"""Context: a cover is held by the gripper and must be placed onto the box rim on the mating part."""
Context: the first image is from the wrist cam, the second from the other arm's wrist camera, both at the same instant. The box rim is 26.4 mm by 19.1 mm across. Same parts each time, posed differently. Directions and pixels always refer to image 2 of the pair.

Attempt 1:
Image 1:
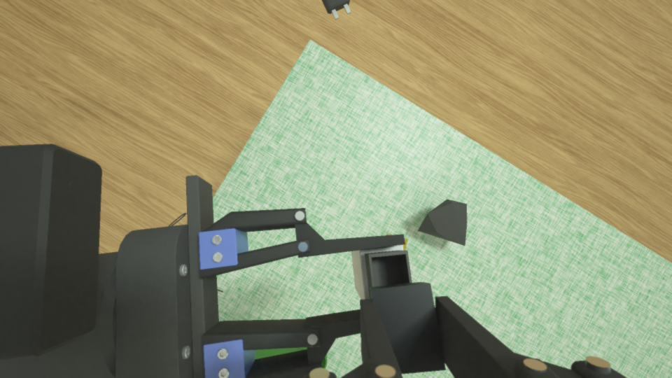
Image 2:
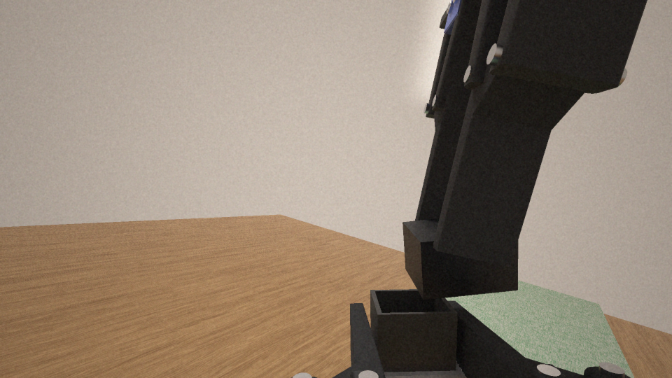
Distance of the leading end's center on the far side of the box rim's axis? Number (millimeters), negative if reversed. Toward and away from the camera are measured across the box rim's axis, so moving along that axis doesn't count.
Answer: 5.5
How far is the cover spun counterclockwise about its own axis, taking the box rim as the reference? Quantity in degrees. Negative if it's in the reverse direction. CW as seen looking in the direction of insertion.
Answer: 0
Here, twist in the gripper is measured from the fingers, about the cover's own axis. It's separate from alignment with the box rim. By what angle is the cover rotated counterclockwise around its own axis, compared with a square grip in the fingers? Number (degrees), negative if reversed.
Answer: 4
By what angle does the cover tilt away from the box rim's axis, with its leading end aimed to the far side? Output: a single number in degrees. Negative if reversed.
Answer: 5

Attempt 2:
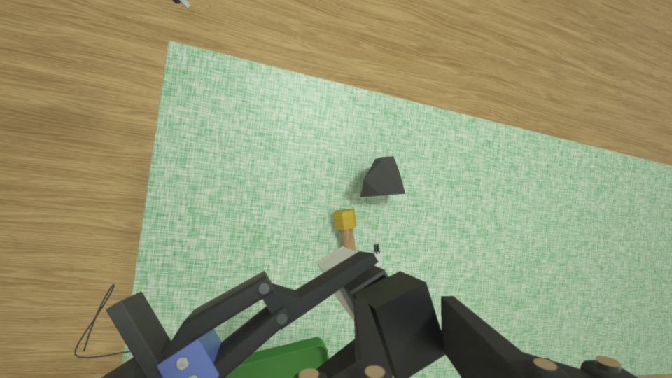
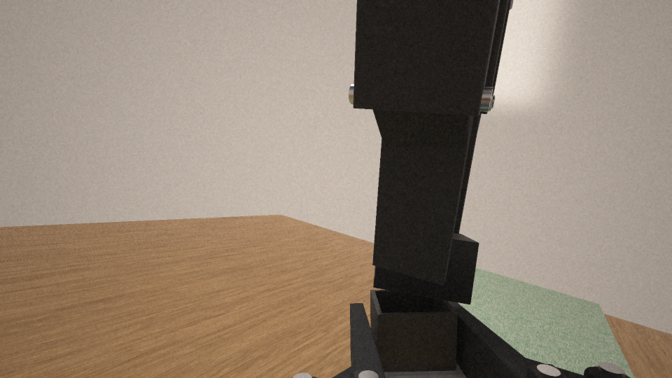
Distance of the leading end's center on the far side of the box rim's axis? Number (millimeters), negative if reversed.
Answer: 0.6
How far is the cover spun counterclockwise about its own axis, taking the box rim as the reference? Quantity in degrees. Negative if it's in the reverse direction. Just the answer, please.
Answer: -9
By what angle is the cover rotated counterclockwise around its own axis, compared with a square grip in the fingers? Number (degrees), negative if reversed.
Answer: 18
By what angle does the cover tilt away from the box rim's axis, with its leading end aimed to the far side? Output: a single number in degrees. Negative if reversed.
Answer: -7

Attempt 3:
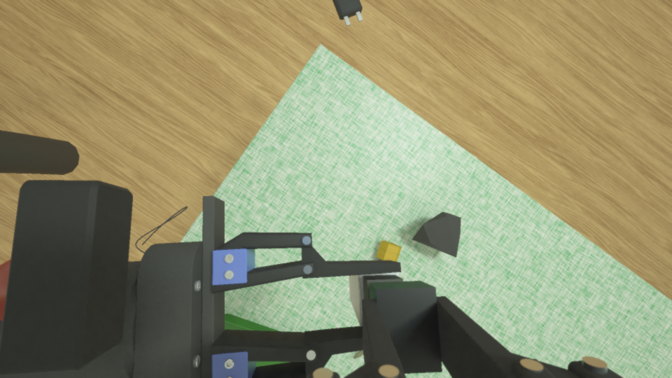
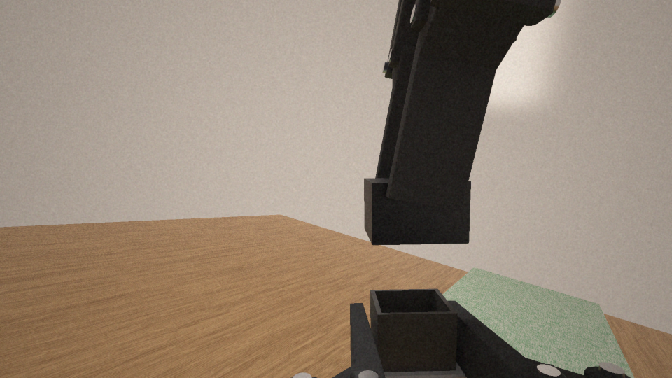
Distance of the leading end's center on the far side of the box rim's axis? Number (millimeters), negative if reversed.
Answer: 0.0
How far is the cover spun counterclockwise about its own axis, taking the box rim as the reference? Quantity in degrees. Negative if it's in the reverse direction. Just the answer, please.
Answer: 0
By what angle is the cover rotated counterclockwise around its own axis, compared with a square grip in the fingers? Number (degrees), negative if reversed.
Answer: 0
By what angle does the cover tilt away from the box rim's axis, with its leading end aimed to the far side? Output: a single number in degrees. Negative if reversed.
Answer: 0

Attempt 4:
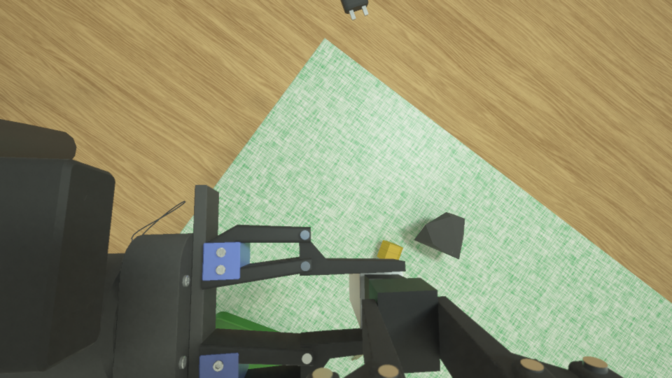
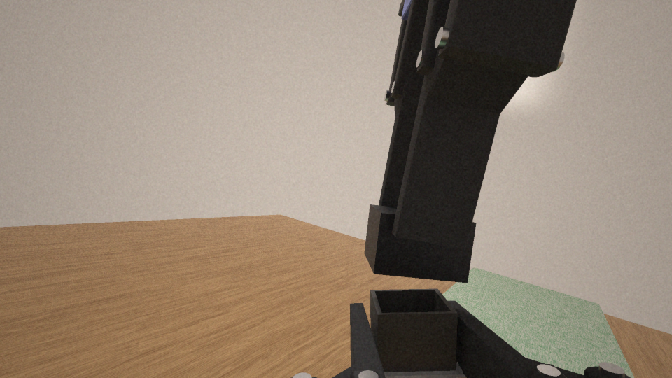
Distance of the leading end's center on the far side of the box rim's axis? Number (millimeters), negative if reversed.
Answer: 0.2
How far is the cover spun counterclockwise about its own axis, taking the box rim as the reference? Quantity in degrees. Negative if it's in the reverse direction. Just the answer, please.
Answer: 1
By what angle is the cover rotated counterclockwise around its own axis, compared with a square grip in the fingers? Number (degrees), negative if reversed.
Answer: 0
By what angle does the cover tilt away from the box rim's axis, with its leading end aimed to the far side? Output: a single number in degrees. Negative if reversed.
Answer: -4

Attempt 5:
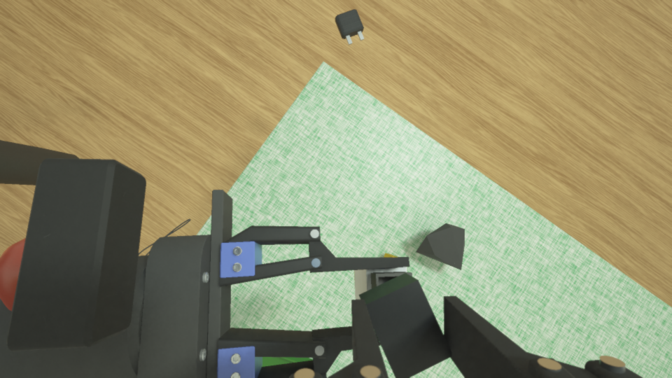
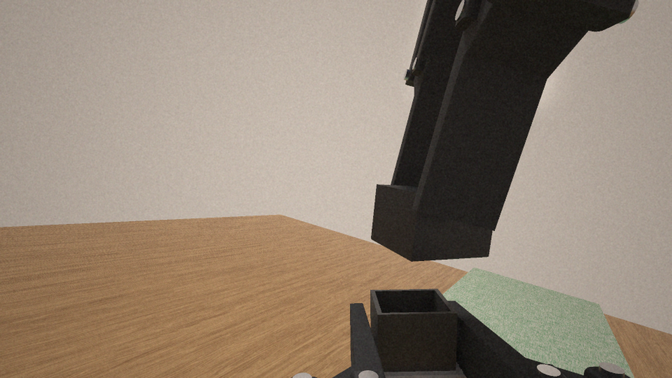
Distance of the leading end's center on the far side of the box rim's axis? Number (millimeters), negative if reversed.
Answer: -3.2
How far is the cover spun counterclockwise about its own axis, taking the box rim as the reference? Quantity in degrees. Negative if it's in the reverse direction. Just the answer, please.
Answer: 22
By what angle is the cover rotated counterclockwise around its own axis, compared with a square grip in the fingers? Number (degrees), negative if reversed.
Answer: 22

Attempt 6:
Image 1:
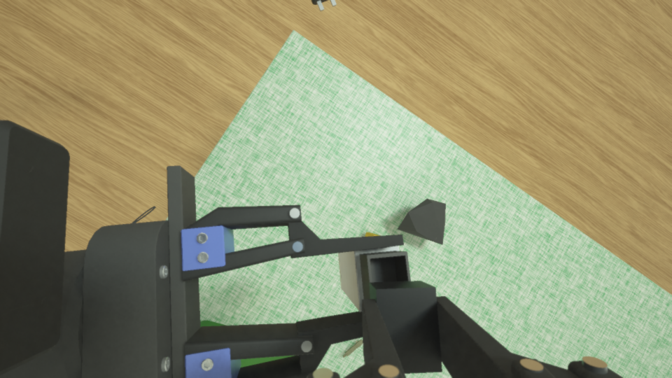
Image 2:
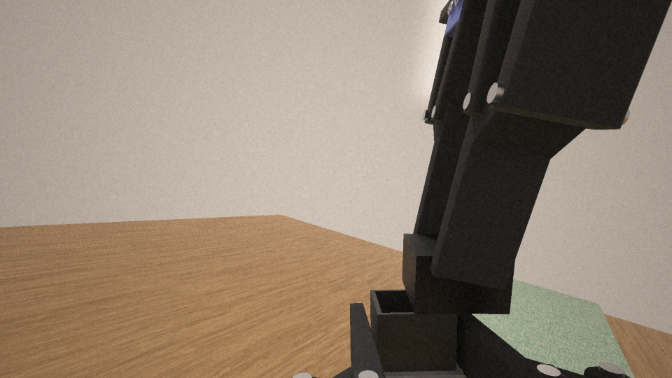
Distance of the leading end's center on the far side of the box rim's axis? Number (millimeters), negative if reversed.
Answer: 5.4
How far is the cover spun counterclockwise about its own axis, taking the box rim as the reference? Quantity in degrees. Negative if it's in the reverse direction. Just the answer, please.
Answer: -3
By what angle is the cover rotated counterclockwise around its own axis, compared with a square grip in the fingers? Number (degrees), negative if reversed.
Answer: 0
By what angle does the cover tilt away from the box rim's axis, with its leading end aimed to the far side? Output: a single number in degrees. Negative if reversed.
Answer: 4
